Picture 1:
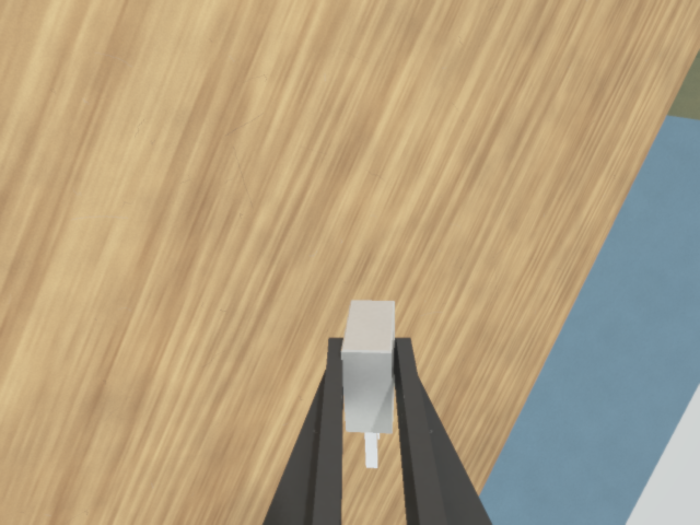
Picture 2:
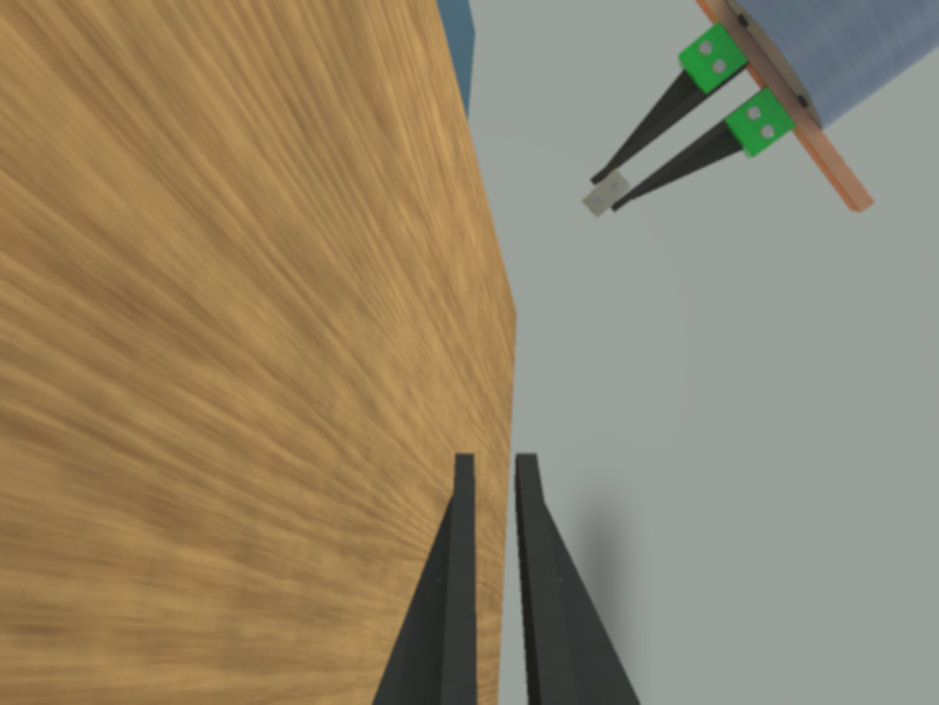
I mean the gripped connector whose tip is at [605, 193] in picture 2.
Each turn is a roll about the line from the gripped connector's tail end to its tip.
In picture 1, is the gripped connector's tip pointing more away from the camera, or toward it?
away
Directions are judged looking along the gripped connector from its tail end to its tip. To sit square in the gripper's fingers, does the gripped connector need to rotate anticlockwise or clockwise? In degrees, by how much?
6 deg anticlockwise
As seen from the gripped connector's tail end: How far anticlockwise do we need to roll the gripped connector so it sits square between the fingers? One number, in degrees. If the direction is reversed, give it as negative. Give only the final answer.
6
